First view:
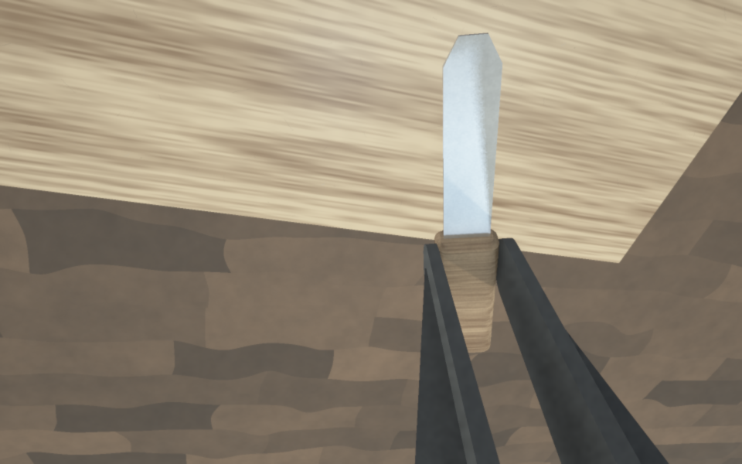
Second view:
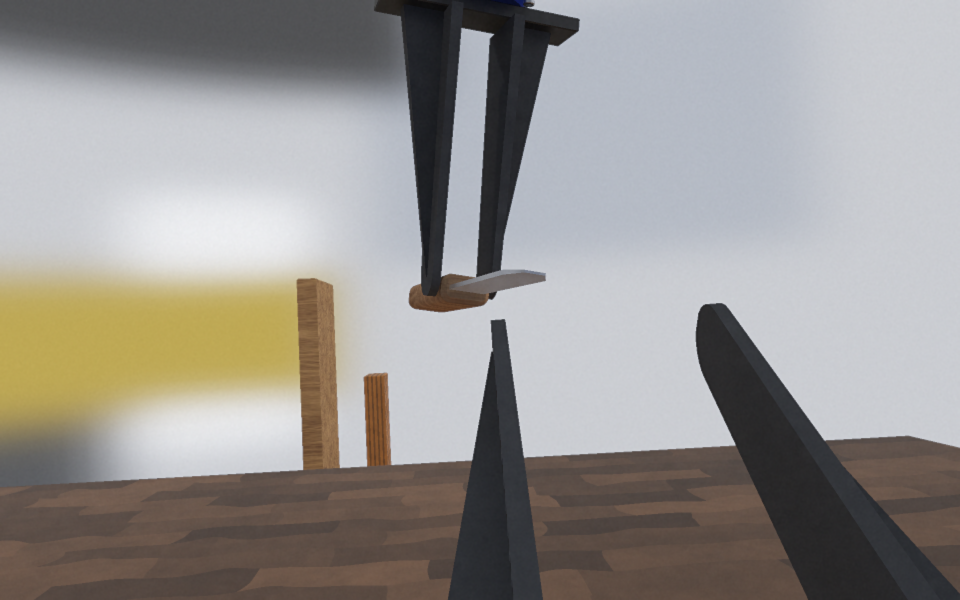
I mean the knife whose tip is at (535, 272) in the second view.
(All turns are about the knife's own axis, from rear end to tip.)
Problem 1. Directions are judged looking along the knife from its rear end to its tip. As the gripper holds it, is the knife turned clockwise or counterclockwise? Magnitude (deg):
4 degrees counterclockwise
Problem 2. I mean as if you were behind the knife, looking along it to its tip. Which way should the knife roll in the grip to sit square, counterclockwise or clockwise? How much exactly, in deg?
4 degrees clockwise
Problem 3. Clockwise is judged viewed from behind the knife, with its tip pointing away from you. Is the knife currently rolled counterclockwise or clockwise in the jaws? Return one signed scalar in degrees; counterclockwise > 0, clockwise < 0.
4
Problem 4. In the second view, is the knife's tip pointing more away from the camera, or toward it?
Toward
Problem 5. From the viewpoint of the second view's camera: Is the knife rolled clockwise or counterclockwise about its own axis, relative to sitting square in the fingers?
Clockwise
